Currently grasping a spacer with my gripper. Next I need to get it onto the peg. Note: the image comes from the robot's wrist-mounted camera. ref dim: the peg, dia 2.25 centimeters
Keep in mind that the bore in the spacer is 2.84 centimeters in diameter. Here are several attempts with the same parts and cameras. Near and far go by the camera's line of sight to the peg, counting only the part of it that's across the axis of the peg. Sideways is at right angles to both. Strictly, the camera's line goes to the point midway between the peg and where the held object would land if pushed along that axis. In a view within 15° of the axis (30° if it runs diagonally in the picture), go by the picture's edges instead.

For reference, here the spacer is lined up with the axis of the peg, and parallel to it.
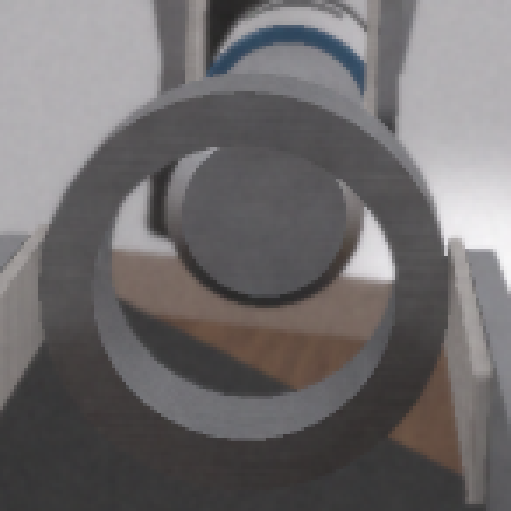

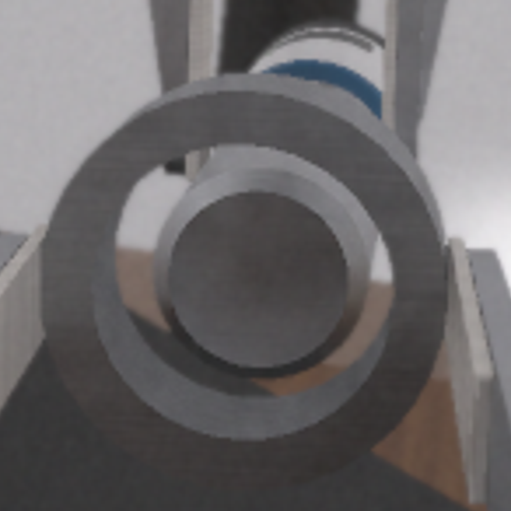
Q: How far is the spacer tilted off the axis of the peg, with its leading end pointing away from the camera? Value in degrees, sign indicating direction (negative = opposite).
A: 0
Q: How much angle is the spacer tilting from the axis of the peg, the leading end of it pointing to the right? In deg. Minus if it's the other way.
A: 0
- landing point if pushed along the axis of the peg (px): (257,257)
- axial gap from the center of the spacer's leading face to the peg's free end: 1.7 mm

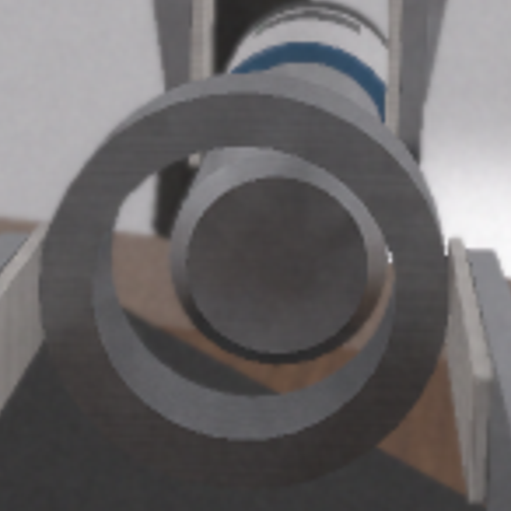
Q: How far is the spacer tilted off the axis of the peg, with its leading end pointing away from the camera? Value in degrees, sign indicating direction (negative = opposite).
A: 0
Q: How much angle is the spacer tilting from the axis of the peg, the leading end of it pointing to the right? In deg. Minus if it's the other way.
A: 0
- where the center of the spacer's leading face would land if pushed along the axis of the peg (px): (253,257)
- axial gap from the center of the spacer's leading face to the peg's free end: 1.2 mm

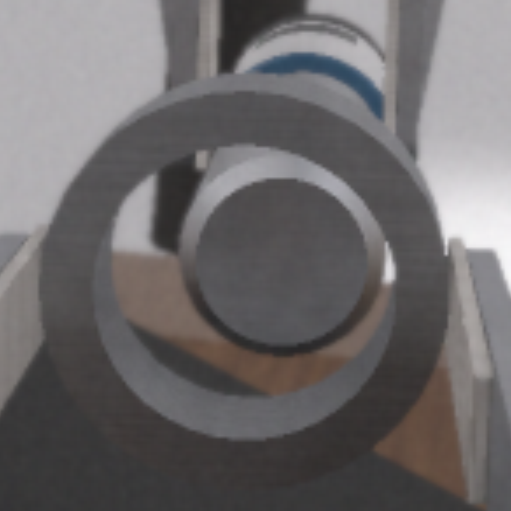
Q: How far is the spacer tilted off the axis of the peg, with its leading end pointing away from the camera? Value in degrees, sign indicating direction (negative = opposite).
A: 0
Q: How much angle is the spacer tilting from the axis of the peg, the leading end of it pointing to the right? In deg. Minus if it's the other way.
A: 0
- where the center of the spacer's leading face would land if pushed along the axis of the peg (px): (259,234)
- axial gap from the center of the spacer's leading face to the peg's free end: 10.2 mm

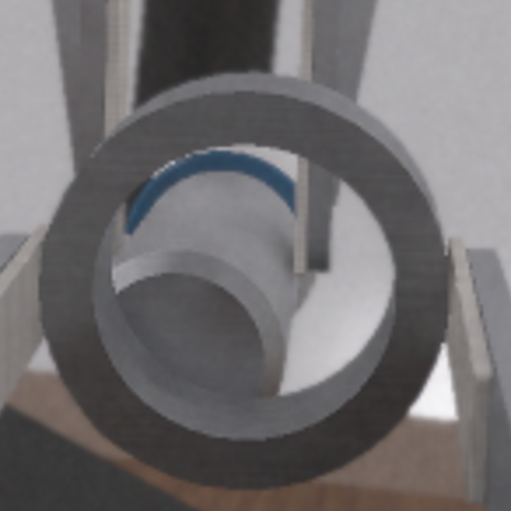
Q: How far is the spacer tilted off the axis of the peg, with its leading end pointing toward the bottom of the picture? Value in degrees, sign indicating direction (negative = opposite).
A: -4
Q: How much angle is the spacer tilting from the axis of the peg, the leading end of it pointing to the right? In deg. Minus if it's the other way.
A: 0
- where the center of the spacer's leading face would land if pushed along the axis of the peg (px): (253,258)
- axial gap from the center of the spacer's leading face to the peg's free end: 1.6 mm

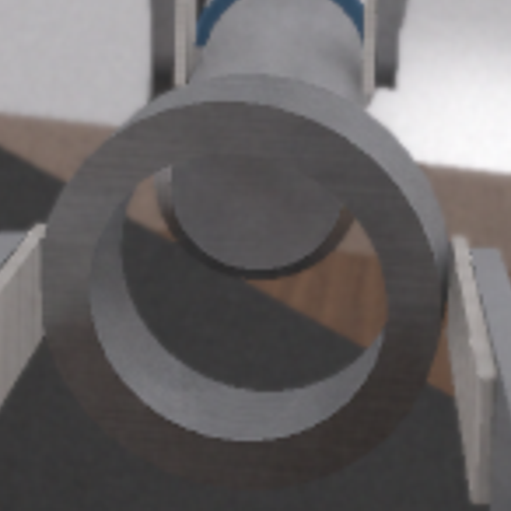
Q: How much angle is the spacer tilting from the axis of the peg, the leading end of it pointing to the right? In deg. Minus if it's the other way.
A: 7
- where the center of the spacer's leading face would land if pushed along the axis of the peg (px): (265,223)
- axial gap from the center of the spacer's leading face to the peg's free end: 10.8 mm

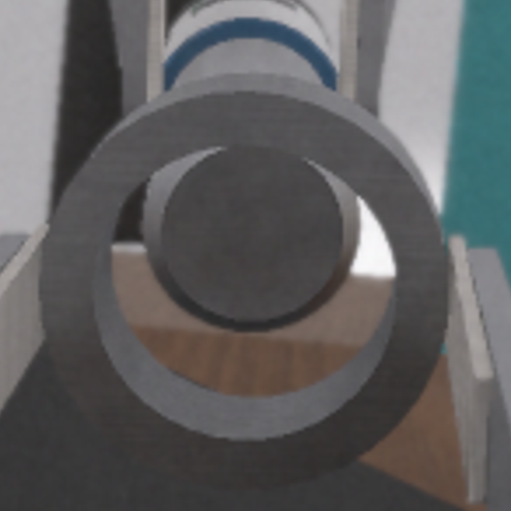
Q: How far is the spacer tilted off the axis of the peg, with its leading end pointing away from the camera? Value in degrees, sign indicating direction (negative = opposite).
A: 1
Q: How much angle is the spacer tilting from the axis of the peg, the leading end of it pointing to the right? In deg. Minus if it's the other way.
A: 5
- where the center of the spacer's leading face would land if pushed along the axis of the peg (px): (252,256)
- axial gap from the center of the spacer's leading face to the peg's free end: 1.7 mm
